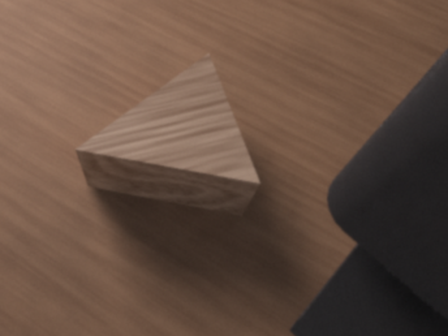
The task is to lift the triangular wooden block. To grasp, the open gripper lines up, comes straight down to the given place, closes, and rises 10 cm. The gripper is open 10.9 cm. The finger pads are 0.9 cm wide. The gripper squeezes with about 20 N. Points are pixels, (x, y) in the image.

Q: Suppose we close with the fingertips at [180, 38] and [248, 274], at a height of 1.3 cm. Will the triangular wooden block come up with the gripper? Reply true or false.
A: true
